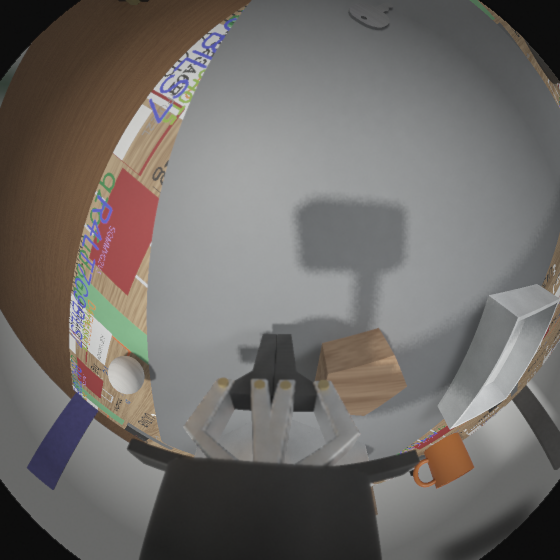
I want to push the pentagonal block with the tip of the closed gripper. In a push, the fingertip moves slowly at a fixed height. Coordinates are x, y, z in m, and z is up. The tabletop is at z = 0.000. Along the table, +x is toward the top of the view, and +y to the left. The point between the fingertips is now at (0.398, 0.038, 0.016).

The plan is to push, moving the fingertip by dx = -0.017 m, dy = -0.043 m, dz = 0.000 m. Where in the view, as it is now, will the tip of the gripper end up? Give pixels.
(347, 362)

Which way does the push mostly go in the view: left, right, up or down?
right

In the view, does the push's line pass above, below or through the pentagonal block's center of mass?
Above it

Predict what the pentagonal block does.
It slides, and turns clockwise by about 15° (seen from above).

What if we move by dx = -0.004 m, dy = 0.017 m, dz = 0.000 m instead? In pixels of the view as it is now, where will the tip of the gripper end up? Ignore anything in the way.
(247, 347)

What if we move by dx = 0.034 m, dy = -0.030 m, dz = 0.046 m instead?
(367, 351)

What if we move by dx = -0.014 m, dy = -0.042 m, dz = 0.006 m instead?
(348, 366)
